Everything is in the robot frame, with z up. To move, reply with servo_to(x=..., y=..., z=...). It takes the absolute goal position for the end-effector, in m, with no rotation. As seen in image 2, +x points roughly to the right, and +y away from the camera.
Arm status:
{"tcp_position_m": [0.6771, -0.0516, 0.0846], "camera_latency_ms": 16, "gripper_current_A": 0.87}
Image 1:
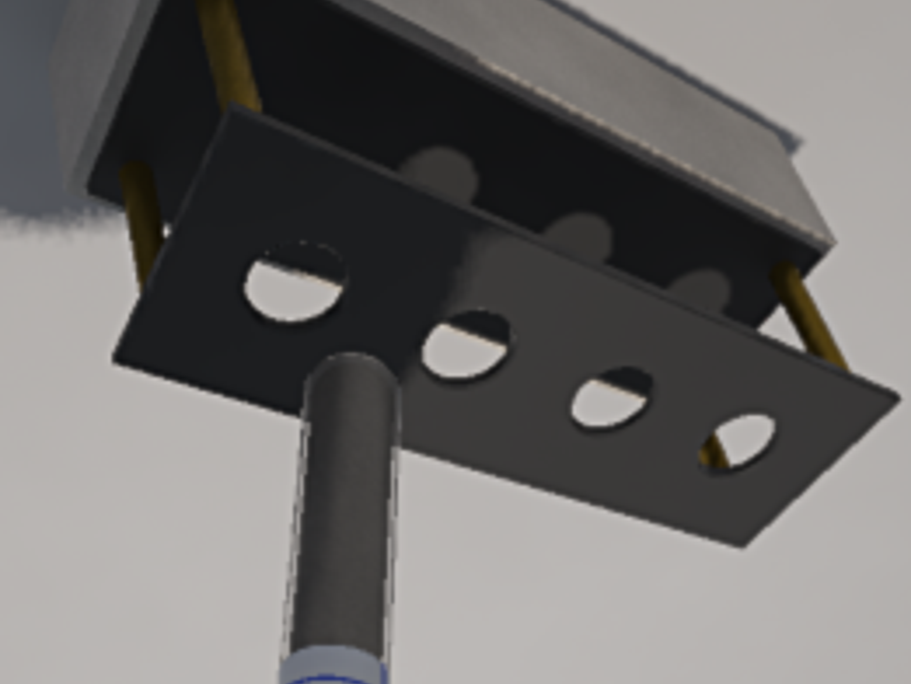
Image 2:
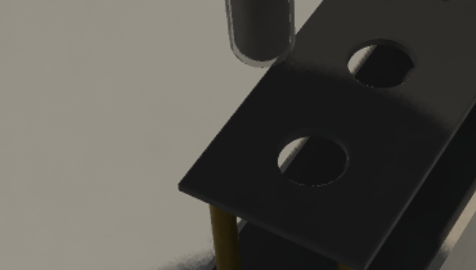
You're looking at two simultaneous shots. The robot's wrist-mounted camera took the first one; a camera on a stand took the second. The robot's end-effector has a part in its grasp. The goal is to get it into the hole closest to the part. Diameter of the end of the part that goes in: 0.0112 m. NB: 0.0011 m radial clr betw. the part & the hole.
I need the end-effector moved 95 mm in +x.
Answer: servo_to(x=0.7721, y=-0.0516, z=0.0846)
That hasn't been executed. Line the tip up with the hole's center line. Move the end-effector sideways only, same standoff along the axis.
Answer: servo_to(x=0.6851, y=-0.0547, z=0.0846)
